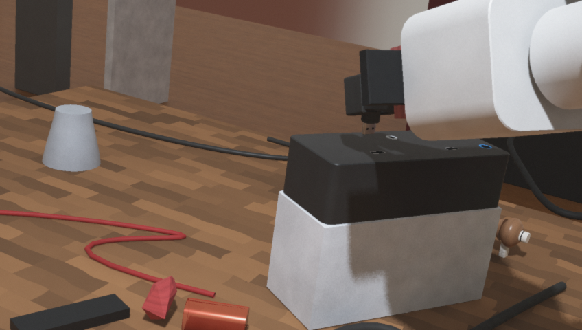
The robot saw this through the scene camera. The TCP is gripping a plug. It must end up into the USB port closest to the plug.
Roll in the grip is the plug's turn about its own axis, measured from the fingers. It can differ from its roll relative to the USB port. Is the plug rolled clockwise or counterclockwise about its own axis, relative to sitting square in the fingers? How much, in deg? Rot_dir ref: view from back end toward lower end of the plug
Hard to tell from this view: somewhere between 6.0° clockwise and 26.0° counterclockwise. I'd look again from closer, or from another side.
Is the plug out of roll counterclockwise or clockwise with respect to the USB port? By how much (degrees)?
Can't tell exactly from this view: probably between 14.0° clockwise and 18.0° counterclockwise. A closer look or another angle would help.
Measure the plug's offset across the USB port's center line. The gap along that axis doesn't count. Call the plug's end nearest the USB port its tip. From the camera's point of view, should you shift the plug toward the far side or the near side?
The far side
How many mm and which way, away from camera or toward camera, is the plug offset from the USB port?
4.8 mm toward the camera.
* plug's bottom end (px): [368, 133]
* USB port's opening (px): [377, 152]
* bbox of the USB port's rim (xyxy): [370, 151, 384, 153]
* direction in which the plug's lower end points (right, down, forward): [-0.11, 0.93, 0.36]
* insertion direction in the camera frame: [-0.13, 0.94, 0.32]
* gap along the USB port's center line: 11.2 mm
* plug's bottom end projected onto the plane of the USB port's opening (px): [364, 152]
